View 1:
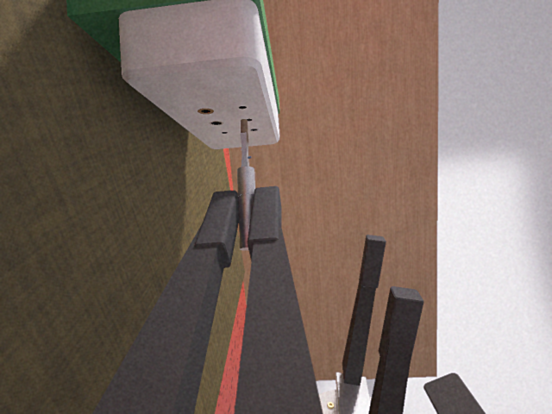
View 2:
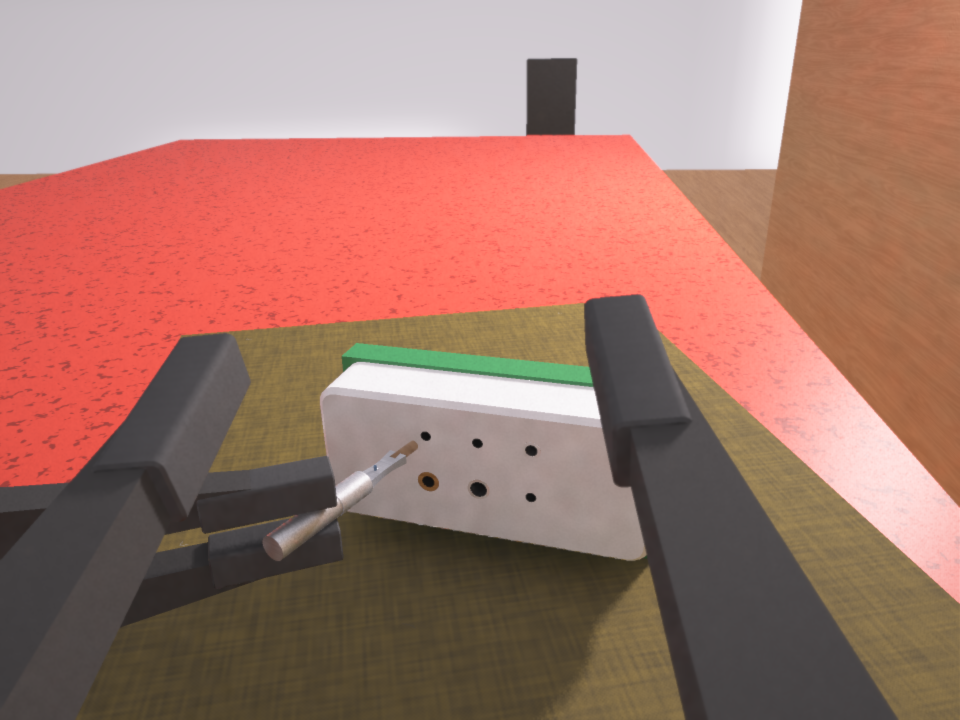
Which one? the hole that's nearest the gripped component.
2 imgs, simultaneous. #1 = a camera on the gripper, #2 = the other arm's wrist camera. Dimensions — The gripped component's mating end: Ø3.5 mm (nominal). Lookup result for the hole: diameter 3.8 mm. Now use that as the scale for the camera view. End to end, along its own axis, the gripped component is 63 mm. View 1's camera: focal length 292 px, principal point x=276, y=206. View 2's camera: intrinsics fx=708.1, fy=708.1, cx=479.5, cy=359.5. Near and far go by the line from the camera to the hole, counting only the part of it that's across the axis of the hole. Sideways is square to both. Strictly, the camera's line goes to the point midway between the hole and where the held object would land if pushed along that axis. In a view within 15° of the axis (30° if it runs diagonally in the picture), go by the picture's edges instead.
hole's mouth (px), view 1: x=242, y=107
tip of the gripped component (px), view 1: x=244, y=120
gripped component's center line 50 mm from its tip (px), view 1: x=247, y=220
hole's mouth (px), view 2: x=425, y=436
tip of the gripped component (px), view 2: x=414, y=445
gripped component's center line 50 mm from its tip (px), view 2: x=306, y=523
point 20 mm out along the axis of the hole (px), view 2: x=403, y=467
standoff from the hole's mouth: 7.2 mm
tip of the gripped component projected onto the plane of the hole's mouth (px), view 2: x=421, y=434
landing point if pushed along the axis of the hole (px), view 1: x=243, y=106
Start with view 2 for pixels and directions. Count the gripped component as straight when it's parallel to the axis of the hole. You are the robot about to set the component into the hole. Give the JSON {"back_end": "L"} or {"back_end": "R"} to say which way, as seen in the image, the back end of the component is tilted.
{"back_end": "L"}
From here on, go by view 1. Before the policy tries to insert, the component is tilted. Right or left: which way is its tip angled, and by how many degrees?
Right, 1.7 degrees
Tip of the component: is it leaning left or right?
Right.
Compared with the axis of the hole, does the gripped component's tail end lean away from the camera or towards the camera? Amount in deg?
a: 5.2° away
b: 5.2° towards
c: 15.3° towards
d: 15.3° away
c
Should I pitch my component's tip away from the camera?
No.
